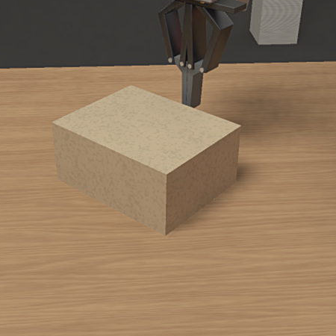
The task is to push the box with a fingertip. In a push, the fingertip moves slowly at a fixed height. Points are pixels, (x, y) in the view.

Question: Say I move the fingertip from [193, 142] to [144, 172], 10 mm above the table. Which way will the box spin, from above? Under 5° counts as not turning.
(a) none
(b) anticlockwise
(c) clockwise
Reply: a
